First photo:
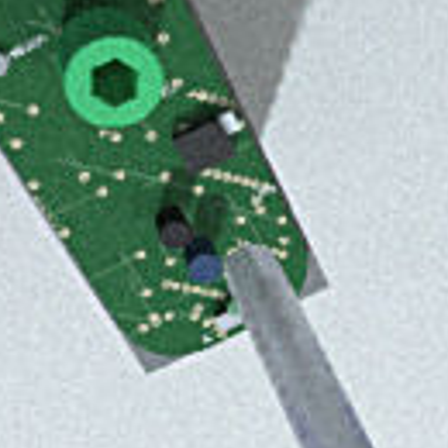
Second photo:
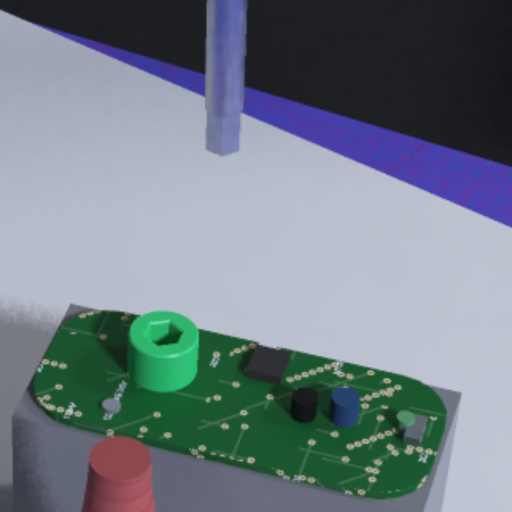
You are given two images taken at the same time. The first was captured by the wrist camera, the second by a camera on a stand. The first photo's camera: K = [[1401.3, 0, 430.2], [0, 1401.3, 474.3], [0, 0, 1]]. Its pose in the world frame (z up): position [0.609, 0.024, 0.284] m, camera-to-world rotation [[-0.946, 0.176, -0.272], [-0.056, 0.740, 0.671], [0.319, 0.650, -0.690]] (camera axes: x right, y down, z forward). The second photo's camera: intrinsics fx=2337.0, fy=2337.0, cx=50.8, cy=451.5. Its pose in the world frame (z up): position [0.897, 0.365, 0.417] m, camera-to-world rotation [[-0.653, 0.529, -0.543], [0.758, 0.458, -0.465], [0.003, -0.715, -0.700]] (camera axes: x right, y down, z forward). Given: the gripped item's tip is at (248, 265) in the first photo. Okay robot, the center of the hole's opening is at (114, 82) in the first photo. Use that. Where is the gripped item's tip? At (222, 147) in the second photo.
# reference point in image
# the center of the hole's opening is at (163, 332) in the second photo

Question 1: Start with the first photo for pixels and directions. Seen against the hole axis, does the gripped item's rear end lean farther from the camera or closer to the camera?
Closer
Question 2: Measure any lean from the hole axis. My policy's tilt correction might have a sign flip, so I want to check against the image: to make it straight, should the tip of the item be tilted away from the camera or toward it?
The tip should be tilted toward the camera.
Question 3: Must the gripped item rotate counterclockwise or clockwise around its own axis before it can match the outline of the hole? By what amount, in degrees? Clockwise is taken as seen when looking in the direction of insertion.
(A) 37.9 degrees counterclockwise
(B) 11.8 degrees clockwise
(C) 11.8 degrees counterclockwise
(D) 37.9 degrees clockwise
B
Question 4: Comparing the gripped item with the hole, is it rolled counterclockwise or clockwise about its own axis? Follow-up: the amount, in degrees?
Counterclockwise, 11.8 degrees
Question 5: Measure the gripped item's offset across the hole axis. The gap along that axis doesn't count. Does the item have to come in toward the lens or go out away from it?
in
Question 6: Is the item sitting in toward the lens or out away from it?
out
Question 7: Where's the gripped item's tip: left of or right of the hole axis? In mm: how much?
Right, 9 mm
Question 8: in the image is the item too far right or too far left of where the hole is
too far right
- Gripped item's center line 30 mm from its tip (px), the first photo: (306, 385)
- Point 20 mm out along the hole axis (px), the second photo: (167, 263)
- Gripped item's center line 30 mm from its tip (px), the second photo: (226, 22)
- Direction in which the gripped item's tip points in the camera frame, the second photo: [0.03, 0.74, 0.67]
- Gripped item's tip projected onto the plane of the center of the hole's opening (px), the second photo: (211, 319)
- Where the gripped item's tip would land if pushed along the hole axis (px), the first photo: (181, 106)
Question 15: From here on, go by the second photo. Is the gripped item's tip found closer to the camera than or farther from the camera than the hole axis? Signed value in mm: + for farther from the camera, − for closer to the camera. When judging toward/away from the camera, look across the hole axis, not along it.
5
